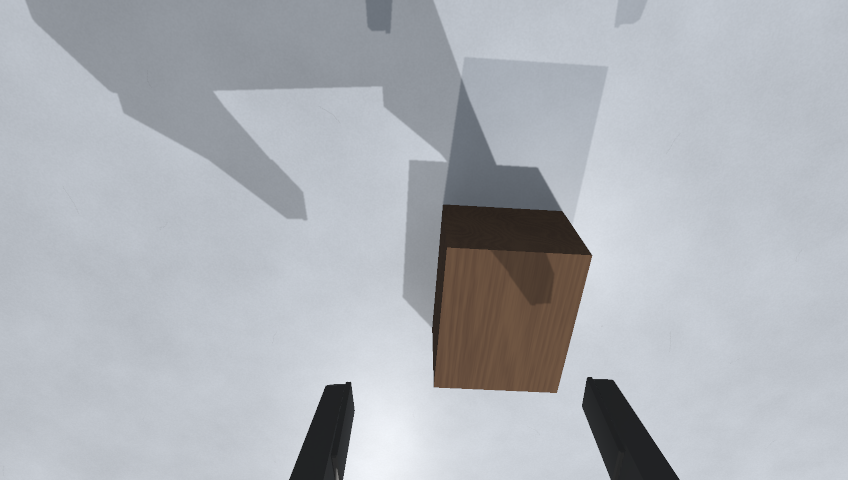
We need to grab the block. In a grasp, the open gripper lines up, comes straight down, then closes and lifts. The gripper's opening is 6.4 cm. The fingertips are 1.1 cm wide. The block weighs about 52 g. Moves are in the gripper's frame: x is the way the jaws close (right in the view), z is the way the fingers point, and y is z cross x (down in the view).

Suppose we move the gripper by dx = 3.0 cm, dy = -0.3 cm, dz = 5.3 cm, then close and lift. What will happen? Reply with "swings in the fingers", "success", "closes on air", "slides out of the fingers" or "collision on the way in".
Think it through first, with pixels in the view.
Open fingertips: (450, 282) and (620, 278)
Their height above the table: 1.0 cm
Way in: a finger hits the block at (450, 333).
Answer: collision on the way in

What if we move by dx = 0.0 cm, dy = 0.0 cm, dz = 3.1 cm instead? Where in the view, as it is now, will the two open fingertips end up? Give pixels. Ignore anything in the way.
(365, 326) and (555, 322)

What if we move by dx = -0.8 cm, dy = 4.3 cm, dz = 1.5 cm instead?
(347, 455) and (531, 452)

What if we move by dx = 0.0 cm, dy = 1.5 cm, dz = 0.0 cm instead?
(357, 432) and (577, 428)

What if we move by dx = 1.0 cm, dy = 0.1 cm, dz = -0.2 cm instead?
(389, 403) and (623, 398)

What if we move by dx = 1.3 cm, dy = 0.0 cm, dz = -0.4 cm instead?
(399, 404) and (636, 400)

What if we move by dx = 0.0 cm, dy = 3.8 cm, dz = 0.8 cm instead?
(367, 462) and (561, 459)

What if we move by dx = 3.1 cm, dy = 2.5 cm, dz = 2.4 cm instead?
(458, 395) and (643, 391)
